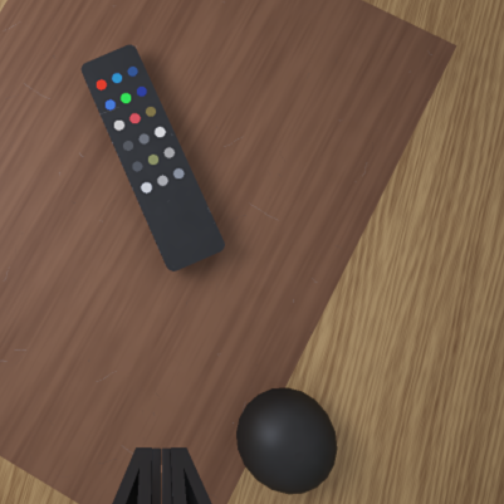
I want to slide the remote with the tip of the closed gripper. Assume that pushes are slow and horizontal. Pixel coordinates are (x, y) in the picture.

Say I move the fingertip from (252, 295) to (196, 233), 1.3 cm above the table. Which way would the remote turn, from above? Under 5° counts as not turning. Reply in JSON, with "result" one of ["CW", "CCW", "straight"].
{"result": "straight"}
